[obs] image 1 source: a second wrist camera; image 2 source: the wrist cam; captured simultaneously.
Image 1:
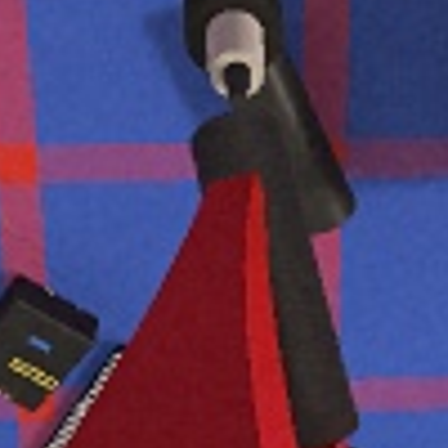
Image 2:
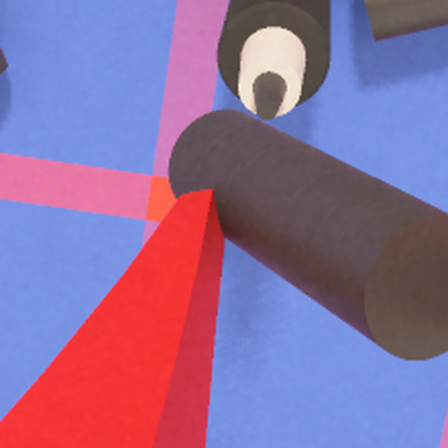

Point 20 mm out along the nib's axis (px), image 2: (258, 177)
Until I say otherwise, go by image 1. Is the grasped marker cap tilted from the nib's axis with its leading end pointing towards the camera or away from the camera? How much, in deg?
Towards, 27 degrees
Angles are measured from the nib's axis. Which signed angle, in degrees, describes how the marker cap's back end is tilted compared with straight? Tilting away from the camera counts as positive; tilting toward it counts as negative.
+27°
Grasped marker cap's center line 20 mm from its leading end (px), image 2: (306, 215)
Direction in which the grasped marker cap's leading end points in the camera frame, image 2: [-0.50, -0.12, 0.86]
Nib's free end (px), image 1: (238, 102)
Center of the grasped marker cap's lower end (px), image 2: (220, 164)
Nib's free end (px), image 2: (266, 110)
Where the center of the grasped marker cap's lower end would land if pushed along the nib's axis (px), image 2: (230, 112)
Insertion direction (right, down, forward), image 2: [-0.04, -0.25, 0.97]
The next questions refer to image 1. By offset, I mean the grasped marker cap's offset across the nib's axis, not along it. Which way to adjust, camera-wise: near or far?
Far.
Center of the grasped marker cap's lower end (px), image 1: (235, 134)
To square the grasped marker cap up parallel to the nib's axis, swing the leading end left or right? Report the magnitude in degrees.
Right, 9 degrees
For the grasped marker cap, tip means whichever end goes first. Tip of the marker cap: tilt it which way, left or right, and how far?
9° to the right
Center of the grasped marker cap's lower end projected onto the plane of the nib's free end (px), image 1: (231, 75)
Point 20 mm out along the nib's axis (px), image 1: (243, 179)
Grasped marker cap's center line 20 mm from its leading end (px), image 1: (269, 271)
